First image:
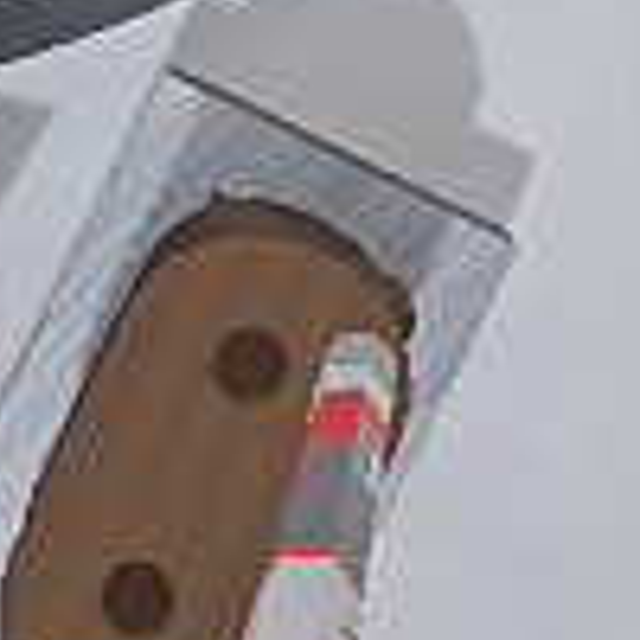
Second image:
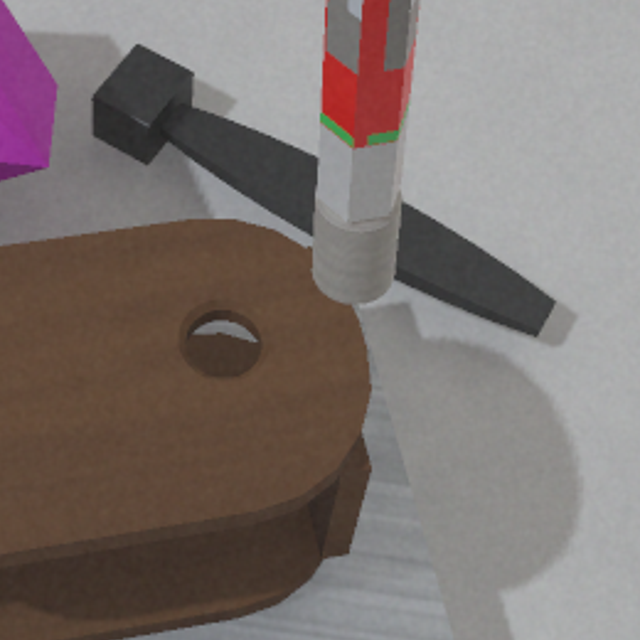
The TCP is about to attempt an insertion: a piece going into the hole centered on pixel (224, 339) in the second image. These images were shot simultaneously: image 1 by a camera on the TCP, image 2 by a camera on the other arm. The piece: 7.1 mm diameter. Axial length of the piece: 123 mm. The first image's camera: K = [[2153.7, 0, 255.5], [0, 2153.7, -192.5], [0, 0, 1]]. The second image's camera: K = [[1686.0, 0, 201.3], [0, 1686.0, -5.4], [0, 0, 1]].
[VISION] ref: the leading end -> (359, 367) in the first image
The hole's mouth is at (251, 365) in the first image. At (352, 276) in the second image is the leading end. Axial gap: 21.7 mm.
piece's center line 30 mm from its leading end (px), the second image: (370, 41)
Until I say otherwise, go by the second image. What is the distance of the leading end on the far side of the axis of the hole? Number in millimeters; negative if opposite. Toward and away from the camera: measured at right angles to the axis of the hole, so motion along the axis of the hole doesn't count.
-3.8
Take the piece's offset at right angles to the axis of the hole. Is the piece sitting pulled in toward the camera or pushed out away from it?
Pulled in toward the camera, 3.8 mm.
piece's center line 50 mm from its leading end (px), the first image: (325, 524)
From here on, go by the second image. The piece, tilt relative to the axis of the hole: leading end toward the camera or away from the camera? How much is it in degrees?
toward, 3.8°
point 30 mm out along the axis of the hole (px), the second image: (241, 167)
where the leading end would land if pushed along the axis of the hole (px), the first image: (349, 321)
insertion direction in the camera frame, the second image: [-0.04, 0.65, 0.76]
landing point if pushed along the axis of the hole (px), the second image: (328, 393)
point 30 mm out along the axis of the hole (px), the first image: (250, 439)
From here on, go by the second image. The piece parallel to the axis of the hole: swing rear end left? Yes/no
no
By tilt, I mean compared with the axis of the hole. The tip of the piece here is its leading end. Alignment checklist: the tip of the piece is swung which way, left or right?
right
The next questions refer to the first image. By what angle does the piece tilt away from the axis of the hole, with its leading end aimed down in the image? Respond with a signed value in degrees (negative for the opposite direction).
-0.1
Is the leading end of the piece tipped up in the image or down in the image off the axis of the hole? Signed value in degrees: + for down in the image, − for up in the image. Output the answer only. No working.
-0.1
